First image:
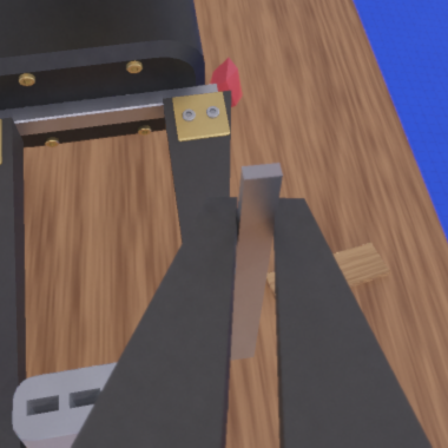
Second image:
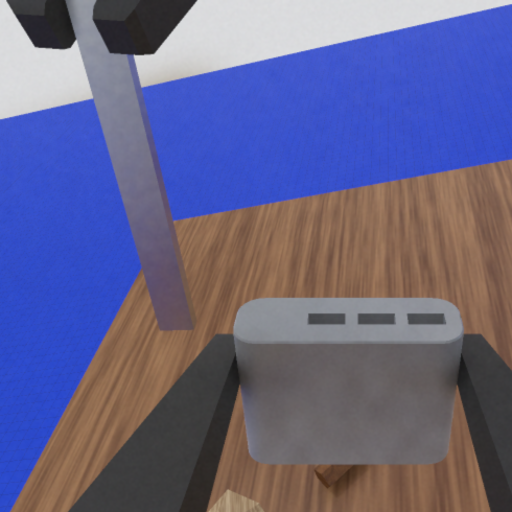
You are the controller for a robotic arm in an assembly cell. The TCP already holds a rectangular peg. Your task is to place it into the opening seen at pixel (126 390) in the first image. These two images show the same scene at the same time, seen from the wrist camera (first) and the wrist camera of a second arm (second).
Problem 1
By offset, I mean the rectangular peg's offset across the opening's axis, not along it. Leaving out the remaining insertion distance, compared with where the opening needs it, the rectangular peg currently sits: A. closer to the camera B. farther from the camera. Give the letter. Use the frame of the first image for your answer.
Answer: B

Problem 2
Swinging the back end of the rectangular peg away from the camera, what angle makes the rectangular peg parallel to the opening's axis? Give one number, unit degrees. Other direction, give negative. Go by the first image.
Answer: -2.0

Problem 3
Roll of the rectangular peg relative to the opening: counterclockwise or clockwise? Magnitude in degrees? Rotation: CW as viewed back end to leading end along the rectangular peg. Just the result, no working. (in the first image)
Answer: 0.6° clockwise

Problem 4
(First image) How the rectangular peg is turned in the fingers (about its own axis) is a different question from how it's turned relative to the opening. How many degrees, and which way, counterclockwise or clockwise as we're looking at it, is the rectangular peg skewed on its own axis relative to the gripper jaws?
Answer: 10.9 degrees counterclockwise

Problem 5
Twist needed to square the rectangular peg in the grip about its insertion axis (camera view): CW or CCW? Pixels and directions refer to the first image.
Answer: CW

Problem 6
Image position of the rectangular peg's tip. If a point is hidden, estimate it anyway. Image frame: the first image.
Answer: (239, 353)

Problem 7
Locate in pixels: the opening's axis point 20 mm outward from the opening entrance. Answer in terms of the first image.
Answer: (117, 363)

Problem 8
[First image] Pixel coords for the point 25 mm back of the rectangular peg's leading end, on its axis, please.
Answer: (245, 311)

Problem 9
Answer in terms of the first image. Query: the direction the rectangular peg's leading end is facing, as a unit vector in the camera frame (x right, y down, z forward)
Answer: [-0.05, 0.65, 0.76]

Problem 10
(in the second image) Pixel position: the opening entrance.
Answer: (326, 318)

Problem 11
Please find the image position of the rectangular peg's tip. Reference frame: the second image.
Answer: (178, 325)

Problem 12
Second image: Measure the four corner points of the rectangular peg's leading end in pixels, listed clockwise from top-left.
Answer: (163, 321), (197, 320), (193, 329), (159, 330)

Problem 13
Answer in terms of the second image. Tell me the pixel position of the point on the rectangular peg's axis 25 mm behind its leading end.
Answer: (151, 222)

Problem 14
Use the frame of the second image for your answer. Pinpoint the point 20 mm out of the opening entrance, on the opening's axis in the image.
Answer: (324, 238)

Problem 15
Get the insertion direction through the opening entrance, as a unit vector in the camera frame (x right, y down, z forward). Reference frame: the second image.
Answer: [0.00, 0.84, 0.55]

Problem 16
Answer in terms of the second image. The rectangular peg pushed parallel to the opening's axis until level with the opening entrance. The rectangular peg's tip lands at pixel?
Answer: (179, 330)

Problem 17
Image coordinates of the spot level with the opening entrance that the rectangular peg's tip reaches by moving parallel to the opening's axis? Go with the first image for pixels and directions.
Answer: (239, 355)

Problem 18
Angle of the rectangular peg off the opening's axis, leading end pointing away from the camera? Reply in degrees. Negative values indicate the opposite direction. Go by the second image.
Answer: +1.5
